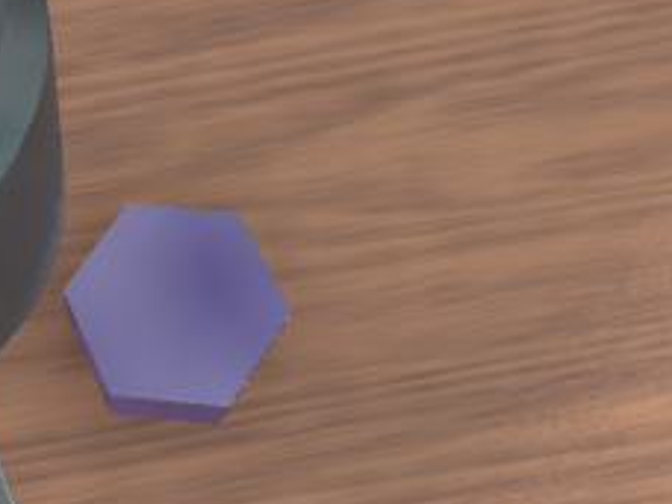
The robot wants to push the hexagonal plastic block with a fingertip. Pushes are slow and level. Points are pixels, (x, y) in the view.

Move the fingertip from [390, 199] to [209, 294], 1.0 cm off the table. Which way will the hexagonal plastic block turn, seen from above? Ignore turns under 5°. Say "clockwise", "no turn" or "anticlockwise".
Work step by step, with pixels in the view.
In the view, it goes mostly left.
The center of mass is at [174, 313].
The push's line passes through the center of mass.
Pushing left, through the center of mass, slides it with almost no turn.
Answer: no turn
